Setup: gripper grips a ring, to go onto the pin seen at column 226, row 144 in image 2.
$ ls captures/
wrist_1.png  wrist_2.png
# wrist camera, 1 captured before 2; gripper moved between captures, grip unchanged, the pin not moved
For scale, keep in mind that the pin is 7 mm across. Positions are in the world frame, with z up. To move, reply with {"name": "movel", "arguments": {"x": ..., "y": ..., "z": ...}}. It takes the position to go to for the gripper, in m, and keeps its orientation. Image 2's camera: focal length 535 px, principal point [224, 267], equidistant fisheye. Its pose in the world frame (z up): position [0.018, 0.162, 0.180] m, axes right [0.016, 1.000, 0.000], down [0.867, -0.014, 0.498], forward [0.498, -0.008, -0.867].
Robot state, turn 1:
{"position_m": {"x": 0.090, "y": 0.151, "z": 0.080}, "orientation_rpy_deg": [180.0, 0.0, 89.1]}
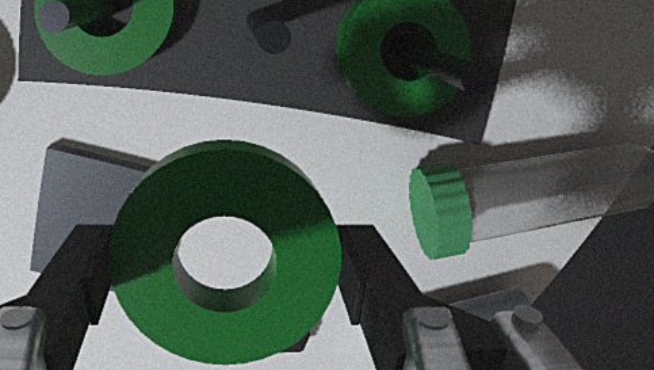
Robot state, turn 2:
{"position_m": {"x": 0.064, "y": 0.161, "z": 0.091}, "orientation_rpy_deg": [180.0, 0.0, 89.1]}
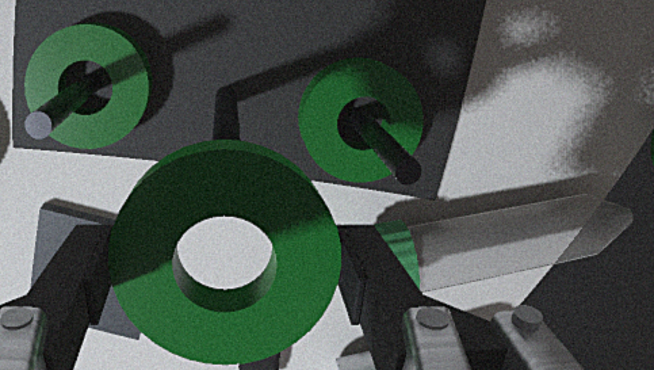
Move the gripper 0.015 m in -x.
{"name": "movel", "arguments": {"x": 0.049, "y": 0.161, "z": 0.091}}
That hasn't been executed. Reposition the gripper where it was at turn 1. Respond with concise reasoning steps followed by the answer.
Now at {"x": 0.064, "y": 0.161, "z": 0.091}
Move by {"x": 0.026, "y": -0.010, "z": -0.011}
x: 0.064 + 0.026 = 0.090
y: 0.161 - 0.010 = 0.151
z: 0.091 - 0.011 = 0.080
Answer: {"name": "movel", "arguments": {"x": 0.090, "y": 0.151, "z": 0.080}}
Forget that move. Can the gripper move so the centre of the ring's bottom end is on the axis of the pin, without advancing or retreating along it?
{"name": "movel", "arguments": {"x": 0.053, "y": 0.162, "z": 0.091}}
